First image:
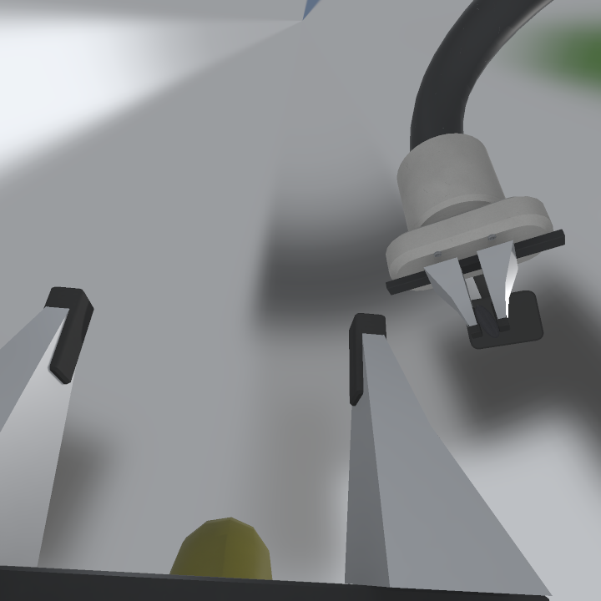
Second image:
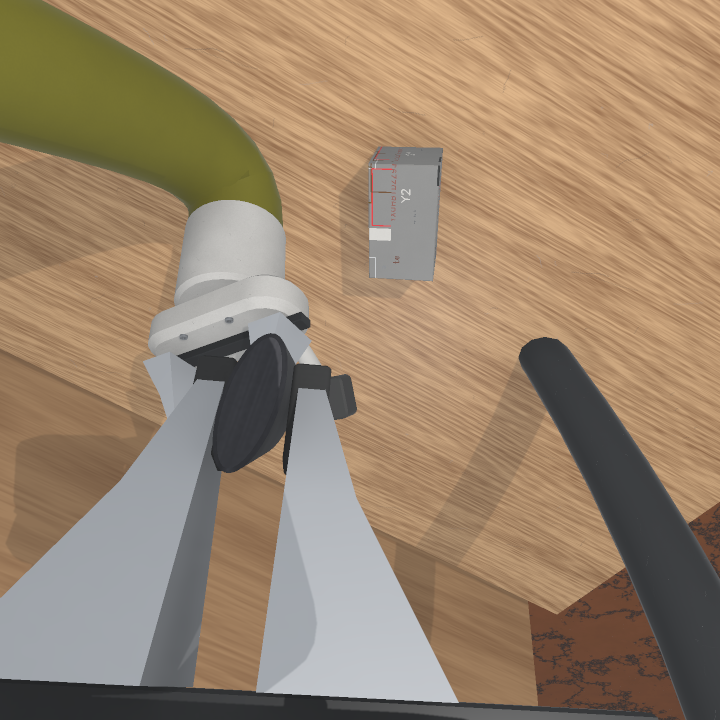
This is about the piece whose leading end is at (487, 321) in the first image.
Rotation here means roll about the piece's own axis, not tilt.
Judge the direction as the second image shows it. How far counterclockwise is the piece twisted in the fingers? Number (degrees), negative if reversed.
-14
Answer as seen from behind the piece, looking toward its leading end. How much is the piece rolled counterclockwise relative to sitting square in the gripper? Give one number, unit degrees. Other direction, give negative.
-14
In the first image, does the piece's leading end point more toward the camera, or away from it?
toward
